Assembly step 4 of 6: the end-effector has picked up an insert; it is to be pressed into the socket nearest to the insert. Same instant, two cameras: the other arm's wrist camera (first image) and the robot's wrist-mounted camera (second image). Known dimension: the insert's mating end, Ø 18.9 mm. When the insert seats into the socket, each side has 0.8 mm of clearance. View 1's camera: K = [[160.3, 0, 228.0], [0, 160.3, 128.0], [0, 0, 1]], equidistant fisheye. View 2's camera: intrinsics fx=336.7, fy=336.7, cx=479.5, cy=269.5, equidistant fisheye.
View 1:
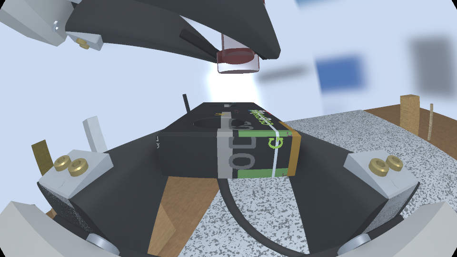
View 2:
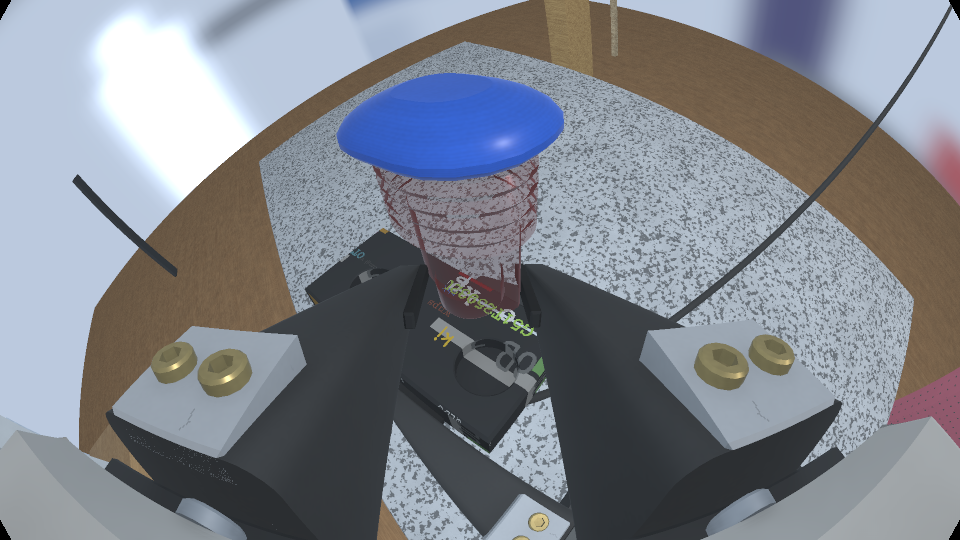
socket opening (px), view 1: [218, 121]
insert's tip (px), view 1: [238, 72]
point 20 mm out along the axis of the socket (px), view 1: [218, 70]
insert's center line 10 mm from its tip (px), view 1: [237, 50]
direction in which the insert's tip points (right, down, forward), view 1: [0.05, 0.97, 0.24]
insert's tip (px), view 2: [472, 293]
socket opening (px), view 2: [486, 365]
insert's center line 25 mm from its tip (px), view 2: [461, 228]
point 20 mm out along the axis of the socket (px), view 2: [484, 332]
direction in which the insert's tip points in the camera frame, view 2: [0.08, 0.66, 0.75]
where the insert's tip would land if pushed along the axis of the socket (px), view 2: [475, 330]
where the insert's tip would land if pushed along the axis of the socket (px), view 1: [238, 116]
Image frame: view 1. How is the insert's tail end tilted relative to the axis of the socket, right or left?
left
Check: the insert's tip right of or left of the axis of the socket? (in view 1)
right
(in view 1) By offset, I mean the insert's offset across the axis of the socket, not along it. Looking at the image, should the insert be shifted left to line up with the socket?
Yes
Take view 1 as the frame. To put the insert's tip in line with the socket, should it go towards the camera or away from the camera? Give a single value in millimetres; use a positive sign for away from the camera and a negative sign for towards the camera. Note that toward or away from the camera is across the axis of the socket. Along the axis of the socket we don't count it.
-10.9
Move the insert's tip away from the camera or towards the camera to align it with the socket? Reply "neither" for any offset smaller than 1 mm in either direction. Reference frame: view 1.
towards
